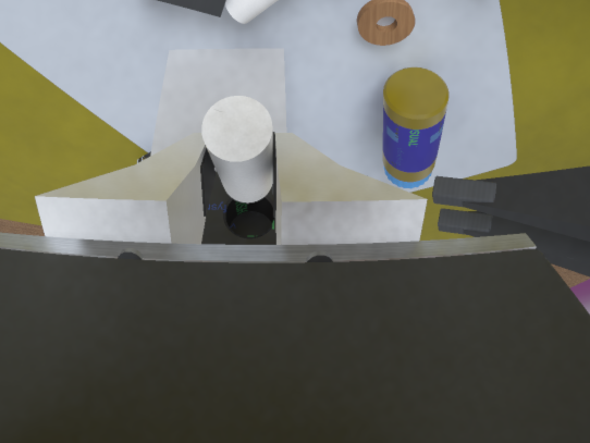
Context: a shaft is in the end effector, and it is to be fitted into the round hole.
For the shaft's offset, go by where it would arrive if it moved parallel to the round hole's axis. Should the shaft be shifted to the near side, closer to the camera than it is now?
No
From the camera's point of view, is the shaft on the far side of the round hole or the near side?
The near side
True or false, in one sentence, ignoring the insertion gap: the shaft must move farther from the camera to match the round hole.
True, it must move farther from the camera.
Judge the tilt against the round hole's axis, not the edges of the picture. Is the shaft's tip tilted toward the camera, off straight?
No.
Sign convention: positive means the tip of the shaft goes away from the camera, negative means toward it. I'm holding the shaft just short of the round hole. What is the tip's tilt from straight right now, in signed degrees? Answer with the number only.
13
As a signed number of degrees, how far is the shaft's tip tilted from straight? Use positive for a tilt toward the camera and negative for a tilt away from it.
-13°
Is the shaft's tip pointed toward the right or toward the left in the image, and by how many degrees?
Toward the right, 2°
